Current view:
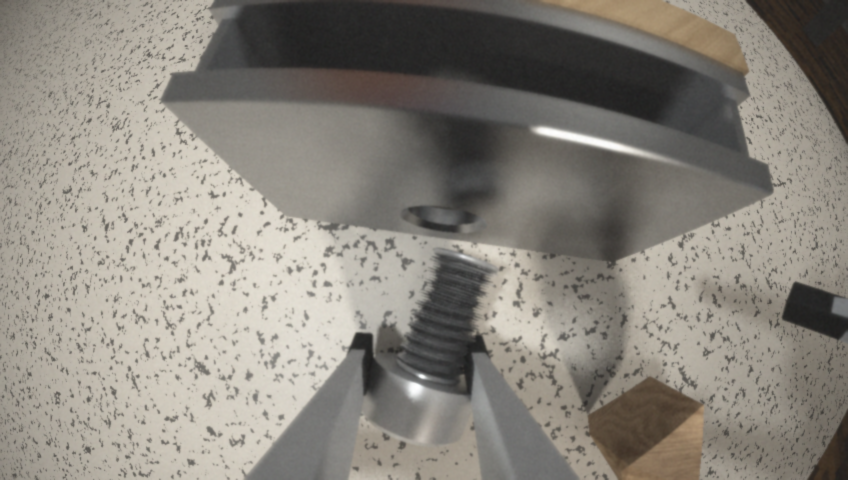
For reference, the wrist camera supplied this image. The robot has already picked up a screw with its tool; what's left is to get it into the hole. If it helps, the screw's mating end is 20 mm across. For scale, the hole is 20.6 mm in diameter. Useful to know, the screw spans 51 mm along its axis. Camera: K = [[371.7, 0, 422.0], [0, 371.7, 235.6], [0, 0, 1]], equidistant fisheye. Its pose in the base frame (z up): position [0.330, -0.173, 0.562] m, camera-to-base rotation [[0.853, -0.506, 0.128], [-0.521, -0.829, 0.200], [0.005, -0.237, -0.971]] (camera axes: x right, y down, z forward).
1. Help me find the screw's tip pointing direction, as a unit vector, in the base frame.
[0.76, 0.64, 0.11]
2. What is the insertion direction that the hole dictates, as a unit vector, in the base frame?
[0.64, 0.77, 0.00]
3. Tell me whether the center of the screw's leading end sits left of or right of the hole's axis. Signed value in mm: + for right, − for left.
7.8
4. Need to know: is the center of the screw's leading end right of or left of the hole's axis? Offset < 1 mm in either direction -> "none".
Right
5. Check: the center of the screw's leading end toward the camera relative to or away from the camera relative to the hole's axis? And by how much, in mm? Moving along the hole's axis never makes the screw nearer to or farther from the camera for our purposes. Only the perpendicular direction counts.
Away, 2.4 mm
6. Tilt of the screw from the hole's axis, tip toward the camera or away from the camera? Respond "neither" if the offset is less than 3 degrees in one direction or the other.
Toward
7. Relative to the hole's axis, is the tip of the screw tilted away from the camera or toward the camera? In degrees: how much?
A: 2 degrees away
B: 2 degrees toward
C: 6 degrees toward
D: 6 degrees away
C
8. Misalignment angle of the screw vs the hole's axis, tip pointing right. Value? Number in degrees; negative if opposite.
11
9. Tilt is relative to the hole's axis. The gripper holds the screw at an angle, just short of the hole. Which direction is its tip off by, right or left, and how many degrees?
Right, 11 degrees
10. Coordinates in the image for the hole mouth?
(443, 220)
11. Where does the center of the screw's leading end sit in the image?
(466, 258)
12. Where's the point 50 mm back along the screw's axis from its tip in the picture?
(409, 421)
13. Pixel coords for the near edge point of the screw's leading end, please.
(467, 254)
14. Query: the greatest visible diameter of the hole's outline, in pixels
74 px
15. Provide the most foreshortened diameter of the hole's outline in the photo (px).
21 px
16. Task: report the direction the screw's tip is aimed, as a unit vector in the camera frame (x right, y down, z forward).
[0.32, -0.94, 0.11]
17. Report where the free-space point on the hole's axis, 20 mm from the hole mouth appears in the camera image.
(433, 291)
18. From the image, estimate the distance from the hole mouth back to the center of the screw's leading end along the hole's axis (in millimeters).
9.3 mm
